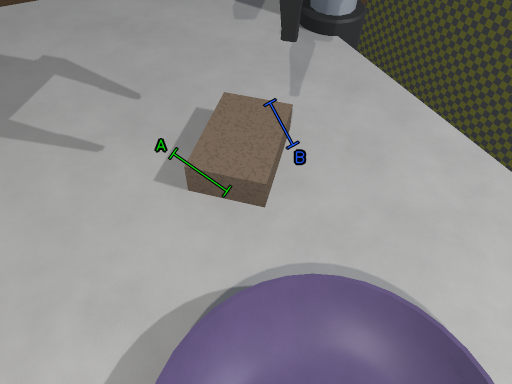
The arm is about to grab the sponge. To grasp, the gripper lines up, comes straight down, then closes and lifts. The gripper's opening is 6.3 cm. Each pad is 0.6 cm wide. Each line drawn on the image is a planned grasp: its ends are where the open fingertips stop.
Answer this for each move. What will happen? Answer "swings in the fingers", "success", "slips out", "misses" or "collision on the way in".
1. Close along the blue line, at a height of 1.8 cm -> slips out
